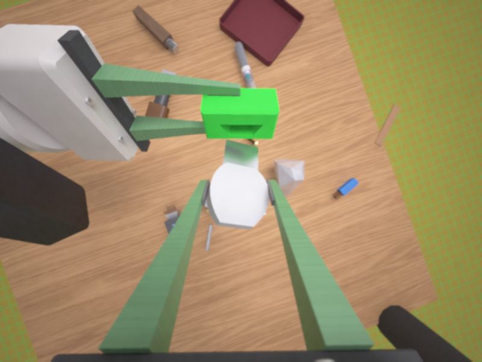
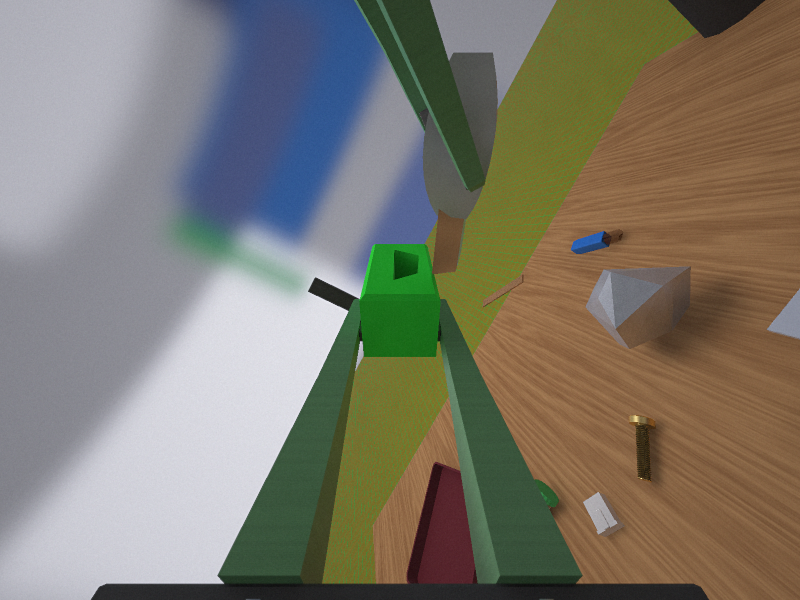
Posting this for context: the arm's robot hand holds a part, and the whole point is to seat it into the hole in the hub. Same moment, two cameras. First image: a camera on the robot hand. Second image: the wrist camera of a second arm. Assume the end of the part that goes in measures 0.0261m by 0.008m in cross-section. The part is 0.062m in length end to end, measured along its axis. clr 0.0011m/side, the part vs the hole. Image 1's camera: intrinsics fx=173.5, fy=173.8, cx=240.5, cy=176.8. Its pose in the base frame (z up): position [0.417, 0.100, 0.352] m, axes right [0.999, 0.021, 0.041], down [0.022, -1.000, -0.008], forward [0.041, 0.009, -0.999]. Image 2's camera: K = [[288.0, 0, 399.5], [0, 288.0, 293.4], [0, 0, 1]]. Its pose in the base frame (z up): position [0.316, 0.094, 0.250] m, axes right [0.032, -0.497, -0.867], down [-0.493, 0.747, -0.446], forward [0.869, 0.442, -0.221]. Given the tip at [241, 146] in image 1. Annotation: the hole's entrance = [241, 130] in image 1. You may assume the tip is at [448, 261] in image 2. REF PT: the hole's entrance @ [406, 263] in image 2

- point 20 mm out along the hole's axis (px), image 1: [241, 152]
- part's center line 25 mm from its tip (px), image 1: [239, 173]
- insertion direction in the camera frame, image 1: [0.00, -0.86, 0.50]
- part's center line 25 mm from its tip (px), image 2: [456, 196]
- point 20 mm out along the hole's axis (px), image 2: [407, 212]
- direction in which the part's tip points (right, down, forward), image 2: [-0.03, 0.84, 0.55]
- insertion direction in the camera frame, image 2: [0.00, 0.87, 0.49]
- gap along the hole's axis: 1 mm
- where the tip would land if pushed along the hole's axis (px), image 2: [447, 263]
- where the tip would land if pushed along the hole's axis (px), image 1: [241, 145]
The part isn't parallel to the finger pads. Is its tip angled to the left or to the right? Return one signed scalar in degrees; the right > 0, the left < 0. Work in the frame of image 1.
4
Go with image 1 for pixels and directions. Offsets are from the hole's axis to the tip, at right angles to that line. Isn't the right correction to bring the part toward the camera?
Yes
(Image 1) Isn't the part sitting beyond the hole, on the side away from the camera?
Yes
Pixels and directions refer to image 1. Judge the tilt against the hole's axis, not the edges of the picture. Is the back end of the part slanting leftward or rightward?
It slants leftward.
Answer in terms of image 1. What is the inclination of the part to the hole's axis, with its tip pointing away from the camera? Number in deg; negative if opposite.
-2
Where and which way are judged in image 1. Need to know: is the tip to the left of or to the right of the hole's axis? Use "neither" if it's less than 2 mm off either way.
neither
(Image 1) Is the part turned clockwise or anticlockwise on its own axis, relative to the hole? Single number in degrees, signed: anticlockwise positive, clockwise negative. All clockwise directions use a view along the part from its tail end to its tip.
-16
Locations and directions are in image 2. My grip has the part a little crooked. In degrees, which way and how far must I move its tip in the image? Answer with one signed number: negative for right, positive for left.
-2°
